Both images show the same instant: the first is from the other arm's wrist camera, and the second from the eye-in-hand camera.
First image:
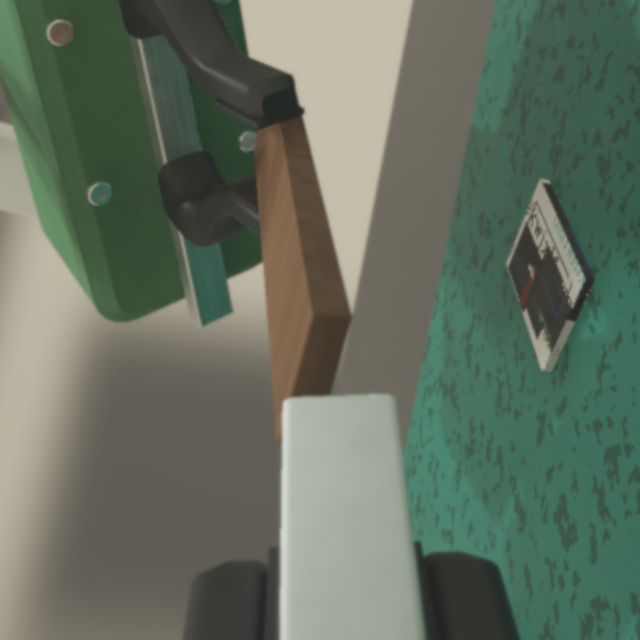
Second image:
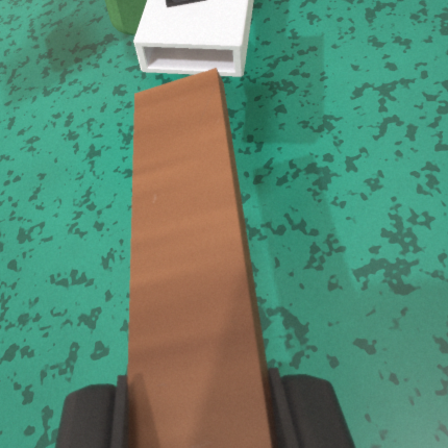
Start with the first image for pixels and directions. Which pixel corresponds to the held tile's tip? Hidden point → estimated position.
(313, 382)
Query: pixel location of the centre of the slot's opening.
(338, 468)
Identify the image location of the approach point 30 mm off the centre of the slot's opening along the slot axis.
(326, 230)
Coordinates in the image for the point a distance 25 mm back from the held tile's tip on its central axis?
(293, 249)
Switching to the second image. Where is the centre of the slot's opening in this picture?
(188, 59)
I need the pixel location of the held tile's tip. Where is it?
(178, 87)
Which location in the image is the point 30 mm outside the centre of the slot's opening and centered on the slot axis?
(156, 200)
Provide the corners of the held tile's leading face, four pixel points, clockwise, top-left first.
(134, 92), (216, 66), (223, 82), (143, 107)
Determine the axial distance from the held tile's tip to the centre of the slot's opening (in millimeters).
8.8
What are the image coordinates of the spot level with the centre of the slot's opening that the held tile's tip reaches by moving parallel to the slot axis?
(187, 52)
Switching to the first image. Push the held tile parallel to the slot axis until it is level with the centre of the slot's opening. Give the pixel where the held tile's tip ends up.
(316, 468)
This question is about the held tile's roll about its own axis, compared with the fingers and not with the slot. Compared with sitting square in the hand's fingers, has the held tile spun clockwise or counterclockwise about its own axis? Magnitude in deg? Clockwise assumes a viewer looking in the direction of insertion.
21 deg counterclockwise
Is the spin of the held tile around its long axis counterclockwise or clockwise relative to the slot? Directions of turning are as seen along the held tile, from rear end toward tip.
Counterclockwise
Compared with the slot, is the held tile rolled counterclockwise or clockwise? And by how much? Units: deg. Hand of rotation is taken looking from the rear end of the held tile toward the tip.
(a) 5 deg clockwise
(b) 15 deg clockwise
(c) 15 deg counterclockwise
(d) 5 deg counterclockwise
c
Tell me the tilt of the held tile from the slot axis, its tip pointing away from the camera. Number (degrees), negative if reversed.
-13
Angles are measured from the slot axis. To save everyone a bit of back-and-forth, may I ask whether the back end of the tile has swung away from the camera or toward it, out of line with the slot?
Away
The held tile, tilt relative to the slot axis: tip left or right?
Right
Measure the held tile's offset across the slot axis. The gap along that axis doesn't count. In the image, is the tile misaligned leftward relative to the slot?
Yes
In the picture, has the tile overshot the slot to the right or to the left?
It has overshot to the left.
